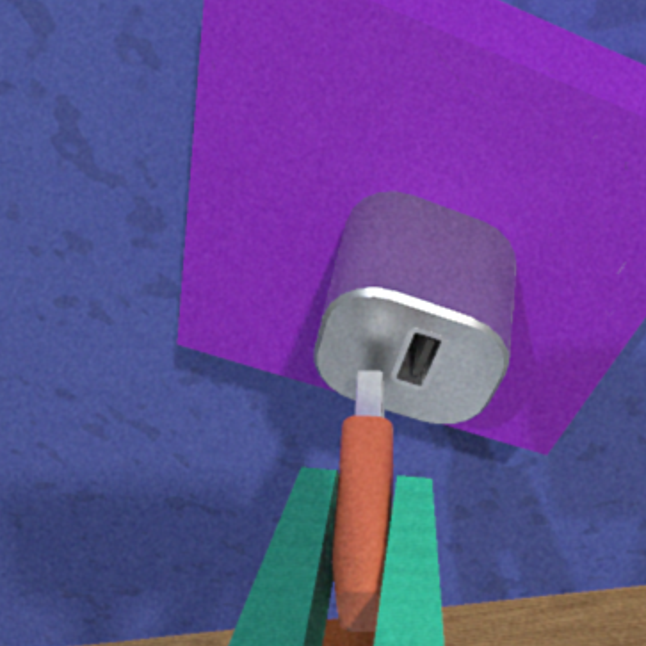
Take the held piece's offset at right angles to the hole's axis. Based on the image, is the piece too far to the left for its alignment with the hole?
Yes
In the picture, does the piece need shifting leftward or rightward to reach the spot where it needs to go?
It needs shifting rightward.
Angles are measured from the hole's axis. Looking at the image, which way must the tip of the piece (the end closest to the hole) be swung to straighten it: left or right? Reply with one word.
right
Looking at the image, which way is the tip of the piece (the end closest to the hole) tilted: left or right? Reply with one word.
left
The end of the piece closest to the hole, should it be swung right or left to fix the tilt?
It should be swung right.
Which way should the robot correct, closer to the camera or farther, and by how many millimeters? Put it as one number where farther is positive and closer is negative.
-6.6 mm
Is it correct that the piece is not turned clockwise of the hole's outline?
Yes
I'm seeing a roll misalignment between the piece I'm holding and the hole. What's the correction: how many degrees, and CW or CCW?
16° CW
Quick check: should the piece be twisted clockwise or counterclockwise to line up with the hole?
clockwise
